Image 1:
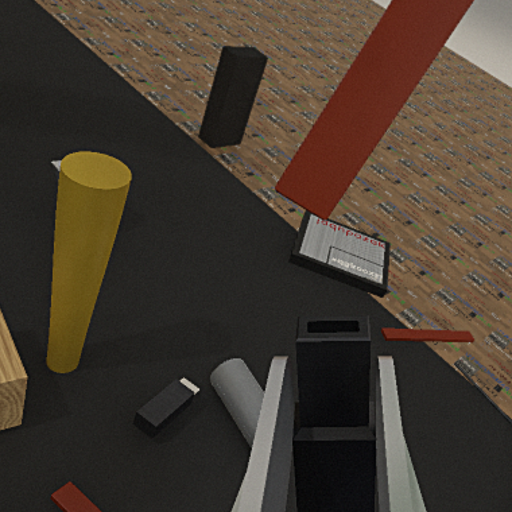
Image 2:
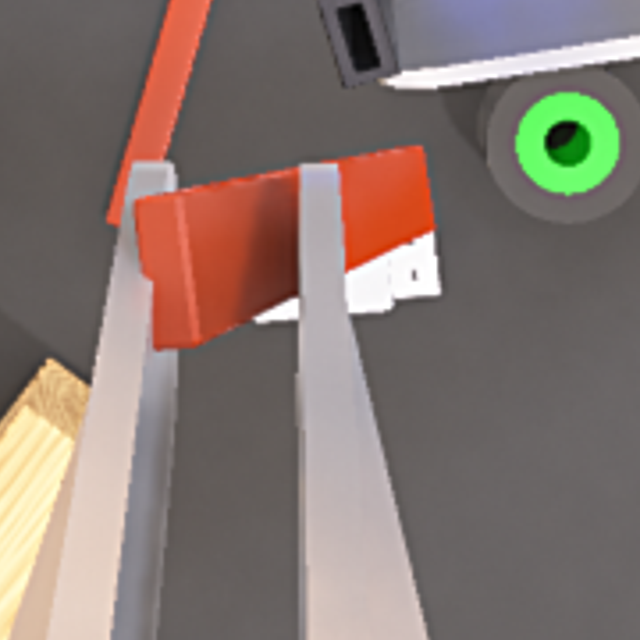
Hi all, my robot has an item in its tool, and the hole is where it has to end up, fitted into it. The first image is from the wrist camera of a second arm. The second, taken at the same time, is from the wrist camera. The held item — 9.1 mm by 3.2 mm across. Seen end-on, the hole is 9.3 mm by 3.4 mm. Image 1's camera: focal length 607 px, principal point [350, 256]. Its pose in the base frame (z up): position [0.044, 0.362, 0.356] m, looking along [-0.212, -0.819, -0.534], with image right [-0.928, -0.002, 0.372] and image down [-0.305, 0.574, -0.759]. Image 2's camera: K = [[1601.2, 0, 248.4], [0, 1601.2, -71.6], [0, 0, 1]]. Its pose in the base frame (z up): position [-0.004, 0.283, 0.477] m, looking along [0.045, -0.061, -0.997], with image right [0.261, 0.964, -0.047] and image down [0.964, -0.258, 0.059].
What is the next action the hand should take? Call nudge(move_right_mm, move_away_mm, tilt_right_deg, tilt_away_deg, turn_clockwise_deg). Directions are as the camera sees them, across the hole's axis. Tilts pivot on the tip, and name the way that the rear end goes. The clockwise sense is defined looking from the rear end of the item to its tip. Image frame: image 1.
nudge(4.8, 3.6, -34, -7, -3)
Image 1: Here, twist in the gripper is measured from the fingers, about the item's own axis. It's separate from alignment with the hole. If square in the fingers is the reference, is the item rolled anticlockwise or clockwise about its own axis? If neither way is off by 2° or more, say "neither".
Anticlockwise
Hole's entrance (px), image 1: [333, 326]
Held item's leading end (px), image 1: [300, 203]
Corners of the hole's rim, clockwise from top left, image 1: [307, 321], [358, 320], [359, 332], [306, 332]
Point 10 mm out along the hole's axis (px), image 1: [332, 279]
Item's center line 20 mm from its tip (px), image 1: [374, 89]
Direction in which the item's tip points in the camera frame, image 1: [-0.55, 0.78, 0.30]
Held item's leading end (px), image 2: [414, 189]
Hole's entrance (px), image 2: [358, 38]
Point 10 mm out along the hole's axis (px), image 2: [362, 82]
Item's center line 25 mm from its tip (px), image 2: [360, 208]
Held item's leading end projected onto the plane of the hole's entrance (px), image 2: [399, 63]
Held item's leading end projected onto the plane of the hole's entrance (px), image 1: [306, 340]
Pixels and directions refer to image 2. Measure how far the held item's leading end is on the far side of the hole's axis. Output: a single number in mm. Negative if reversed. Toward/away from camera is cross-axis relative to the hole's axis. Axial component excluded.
4
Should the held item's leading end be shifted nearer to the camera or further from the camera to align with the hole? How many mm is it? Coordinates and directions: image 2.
4 mm nearer
